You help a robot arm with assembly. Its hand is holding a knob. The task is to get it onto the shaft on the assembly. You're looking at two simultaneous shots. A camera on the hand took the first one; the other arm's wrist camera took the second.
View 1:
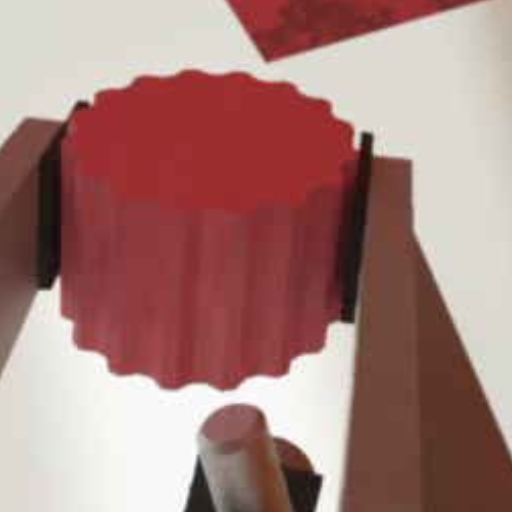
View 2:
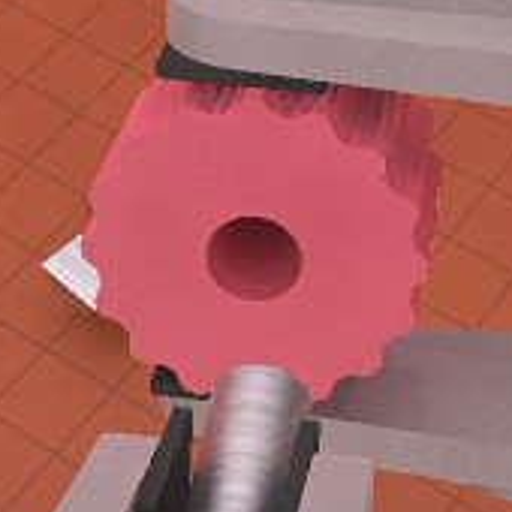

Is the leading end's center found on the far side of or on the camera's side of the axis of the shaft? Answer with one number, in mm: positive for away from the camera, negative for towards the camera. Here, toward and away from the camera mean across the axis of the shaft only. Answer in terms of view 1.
2.8
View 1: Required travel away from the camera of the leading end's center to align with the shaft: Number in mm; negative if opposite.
-2.8
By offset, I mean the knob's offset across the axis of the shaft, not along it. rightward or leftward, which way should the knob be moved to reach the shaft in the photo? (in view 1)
leftward
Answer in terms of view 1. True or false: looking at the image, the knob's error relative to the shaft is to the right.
True
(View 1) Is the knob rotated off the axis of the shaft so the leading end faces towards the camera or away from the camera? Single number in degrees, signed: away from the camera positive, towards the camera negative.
6
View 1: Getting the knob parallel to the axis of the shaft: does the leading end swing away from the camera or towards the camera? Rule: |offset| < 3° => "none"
Towards
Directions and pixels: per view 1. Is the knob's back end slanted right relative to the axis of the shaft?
Yes
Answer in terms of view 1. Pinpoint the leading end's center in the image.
x=202, y=297
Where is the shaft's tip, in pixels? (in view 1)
x=229, y=421
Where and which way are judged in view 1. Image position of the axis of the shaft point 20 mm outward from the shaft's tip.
x=183, y=268
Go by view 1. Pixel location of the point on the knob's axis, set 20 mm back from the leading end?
x=213, y=135
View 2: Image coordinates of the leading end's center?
x=253, y=259
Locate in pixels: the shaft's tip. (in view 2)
x=263, y=389
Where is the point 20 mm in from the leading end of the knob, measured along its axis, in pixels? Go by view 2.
x=285, y=158
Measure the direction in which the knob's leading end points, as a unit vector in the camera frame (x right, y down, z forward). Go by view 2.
[-0.05, 0.41, -0.91]
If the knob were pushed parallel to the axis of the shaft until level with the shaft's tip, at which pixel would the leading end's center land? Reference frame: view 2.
x=226, y=385
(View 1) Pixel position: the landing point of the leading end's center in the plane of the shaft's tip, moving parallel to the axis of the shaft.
x=233, y=402
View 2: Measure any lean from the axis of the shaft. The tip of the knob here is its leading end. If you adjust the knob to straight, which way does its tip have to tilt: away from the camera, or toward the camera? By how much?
Away from the camera, 17 degrees
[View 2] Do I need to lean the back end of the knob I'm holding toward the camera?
Yes.
